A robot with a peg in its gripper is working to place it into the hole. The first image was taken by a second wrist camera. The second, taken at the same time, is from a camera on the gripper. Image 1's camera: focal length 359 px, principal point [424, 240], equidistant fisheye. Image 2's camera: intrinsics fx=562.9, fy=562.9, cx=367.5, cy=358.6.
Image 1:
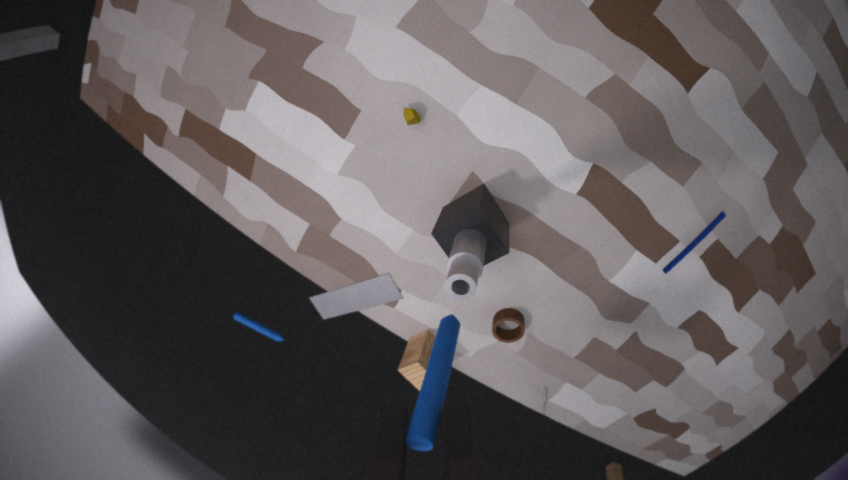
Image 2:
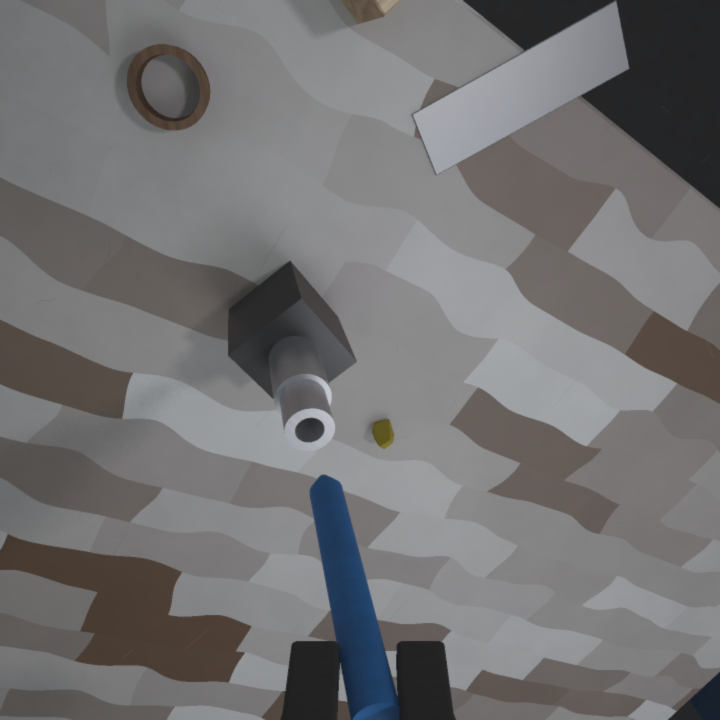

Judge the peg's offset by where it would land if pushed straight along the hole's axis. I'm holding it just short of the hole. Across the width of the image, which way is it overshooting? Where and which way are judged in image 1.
To the left.
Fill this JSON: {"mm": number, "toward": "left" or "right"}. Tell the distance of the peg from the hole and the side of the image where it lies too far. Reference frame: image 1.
{"mm": 0.8, "toward": "left"}
